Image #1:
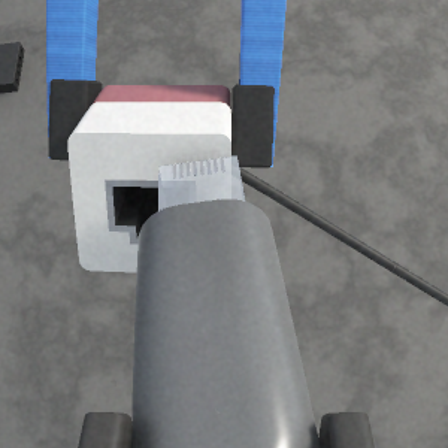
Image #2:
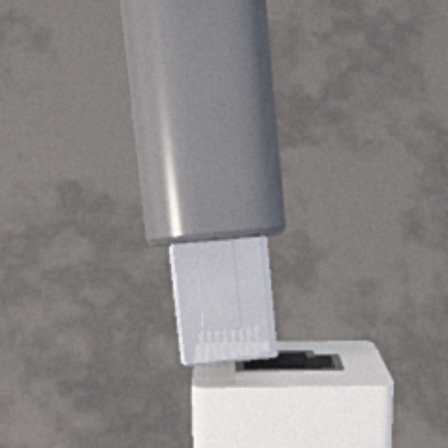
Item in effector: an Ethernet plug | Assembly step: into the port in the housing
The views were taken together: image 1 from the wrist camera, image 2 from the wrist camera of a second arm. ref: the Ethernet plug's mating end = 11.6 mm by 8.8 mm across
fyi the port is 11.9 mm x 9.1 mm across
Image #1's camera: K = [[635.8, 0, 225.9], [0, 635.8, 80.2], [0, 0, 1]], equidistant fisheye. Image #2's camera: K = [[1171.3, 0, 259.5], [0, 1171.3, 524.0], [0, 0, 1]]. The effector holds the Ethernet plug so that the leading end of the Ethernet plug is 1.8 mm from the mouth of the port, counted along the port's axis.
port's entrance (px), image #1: (151, 206)
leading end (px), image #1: (200, 178)
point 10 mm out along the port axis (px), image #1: (143, 237)
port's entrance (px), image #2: (288, 362)
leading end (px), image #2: (228, 360)
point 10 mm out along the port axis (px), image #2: (288, 286)
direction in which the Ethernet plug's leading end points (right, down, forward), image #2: [0.09, 0.98, 0.19]
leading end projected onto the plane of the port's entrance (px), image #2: (229, 374)
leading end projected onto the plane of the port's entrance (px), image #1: (201, 173)
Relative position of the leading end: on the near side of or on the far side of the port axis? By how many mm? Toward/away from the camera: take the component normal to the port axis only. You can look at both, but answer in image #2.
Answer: near side, 6 mm
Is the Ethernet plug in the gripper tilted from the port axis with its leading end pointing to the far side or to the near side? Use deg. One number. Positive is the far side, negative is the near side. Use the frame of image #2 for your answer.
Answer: -11
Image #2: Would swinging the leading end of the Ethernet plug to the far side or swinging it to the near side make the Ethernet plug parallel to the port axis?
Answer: far side
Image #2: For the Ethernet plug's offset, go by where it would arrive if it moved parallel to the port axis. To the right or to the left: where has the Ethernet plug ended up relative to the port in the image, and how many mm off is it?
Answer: To the left, 8 mm
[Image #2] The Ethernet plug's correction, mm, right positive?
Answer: 8 mm
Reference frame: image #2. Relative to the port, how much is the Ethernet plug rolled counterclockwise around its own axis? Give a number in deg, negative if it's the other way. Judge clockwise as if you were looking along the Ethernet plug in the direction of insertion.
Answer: 7
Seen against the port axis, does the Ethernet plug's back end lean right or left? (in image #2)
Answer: left
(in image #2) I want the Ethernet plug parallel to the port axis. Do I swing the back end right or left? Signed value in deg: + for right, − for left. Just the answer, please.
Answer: 5
